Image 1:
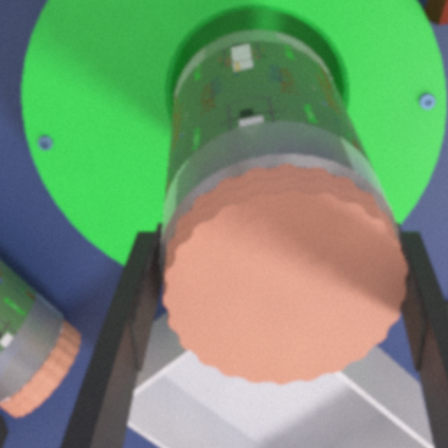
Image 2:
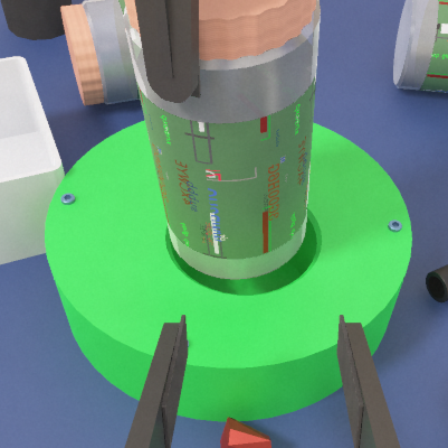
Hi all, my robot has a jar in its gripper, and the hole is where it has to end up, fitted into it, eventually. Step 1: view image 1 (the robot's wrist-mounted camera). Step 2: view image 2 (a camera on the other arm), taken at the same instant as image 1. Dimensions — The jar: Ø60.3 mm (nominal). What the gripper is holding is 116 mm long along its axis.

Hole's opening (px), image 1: (256, 94)
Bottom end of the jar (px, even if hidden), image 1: (254, 105)
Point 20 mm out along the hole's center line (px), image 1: (255, 114)
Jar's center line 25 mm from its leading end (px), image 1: (259, 133)
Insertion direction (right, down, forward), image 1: [0.00, -0.49, 0.87]
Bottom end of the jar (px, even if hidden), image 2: (237, 226)
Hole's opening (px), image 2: (244, 234)
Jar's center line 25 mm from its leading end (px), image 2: (235, 186)
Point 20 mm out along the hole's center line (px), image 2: (245, 201)
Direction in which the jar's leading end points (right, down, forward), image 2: [0.01, 0.55, 0.83]
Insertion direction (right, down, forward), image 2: [-0.05, 0.62, 0.79]
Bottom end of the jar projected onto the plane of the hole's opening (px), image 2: (237, 231)
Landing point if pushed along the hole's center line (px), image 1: (255, 102)
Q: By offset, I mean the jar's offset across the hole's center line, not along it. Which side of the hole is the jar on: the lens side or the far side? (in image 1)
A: the far side
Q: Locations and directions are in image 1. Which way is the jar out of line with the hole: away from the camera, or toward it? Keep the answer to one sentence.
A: It is out of line away from the camera.
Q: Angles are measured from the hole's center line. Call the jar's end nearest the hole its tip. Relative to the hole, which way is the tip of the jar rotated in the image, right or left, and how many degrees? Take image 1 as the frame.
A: Left, 5.5 degrees
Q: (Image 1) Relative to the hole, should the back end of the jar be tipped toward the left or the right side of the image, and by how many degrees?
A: Toward the left side, 5.5 degrees
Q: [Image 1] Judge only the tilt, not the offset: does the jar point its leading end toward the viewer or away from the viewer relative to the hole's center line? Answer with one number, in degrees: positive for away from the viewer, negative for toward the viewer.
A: -1.3
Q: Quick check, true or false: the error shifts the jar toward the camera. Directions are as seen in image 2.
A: False
